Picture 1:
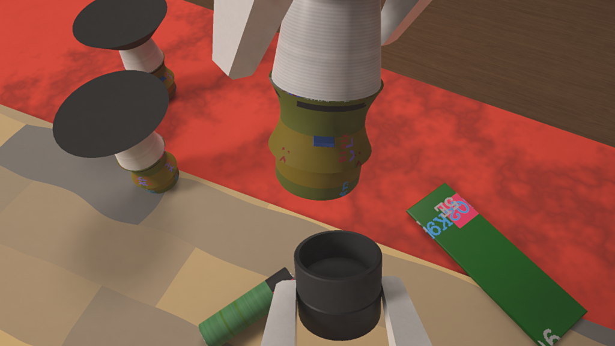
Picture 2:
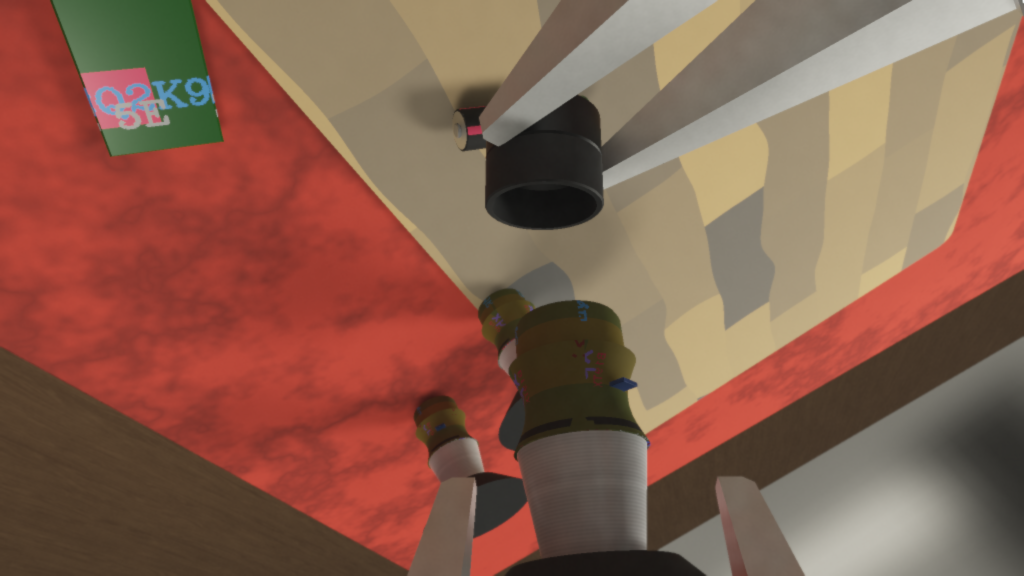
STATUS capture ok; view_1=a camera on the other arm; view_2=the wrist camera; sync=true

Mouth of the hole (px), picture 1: (337, 252)
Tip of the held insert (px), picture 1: (317, 175)
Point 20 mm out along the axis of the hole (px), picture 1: (336, 197)
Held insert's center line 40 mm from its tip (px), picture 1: (330, 34)
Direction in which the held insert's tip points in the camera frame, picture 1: [-0.06, 0.82, 0.57]
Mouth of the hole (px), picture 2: (544, 207)
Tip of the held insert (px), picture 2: (566, 324)
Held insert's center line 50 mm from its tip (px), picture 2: (593, 556)
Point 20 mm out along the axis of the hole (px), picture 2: (545, 287)
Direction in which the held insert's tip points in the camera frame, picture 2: [-0.06, -0.86, 0.50]
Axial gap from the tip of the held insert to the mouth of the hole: 28 mm
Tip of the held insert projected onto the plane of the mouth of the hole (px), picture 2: (564, 212)
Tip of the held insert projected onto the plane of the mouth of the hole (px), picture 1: (321, 256)

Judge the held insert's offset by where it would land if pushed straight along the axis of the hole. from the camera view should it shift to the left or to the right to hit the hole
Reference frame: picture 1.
to the right

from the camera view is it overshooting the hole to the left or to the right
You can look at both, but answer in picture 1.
to the left

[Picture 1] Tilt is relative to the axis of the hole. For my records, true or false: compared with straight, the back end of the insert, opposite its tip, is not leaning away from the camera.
True

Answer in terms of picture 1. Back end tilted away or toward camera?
toward

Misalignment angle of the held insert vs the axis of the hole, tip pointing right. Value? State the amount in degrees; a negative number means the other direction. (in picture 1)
-7

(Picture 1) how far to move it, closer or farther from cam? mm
farther, 2 mm

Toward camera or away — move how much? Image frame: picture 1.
2 mm away from the camera.
